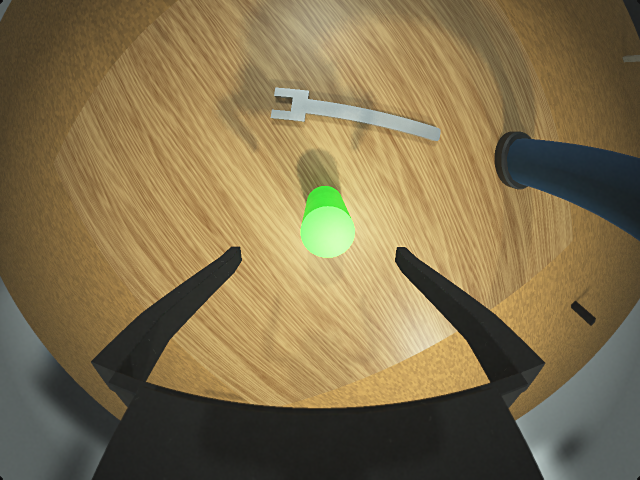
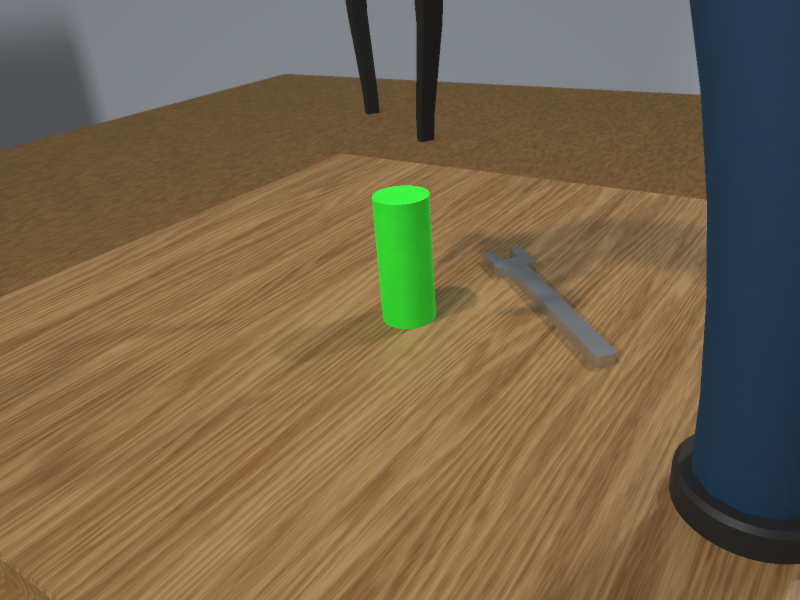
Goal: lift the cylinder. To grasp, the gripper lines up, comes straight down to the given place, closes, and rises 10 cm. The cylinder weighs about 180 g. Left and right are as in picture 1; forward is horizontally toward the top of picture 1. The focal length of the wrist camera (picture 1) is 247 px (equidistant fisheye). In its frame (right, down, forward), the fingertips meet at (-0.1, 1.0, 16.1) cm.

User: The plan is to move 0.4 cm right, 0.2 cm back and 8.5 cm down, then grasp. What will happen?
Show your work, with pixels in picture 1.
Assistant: Open fingertips: (269, 220) and (374, 220)
Their height above the table: 8.1 cm
Way in: clear.
The fingers overlap it by 3.1 cm from their tips.
Width at the pads: 4.8 cm
Once gripped, the pads press on it head-on.
Weight: about 180 g
Center of mass: (326, 215), 0.2 cm horizontally from the middle of where it's gripped
The pads can hold that.
Answer: It's held firmly, and lifts cleanly.

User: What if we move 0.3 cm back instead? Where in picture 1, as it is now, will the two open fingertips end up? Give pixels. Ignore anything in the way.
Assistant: (241, 257) and (395, 257)

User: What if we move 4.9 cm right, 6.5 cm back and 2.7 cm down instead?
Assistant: (314, 309) and (427, 305)

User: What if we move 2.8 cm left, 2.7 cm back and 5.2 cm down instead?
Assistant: (232, 257) and (345, 258)

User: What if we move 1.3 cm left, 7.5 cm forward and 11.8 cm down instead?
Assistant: (257, 143) and (355, 142)

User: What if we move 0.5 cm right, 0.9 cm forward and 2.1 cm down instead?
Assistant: (253, 230) and (395, 231)

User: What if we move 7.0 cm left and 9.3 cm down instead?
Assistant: (205, 217) and (300, 216)

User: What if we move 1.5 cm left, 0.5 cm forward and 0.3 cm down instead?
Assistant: (221, 246) and (374, 246)

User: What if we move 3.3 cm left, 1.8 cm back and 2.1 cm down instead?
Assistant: (213, 262) and (343, 264)
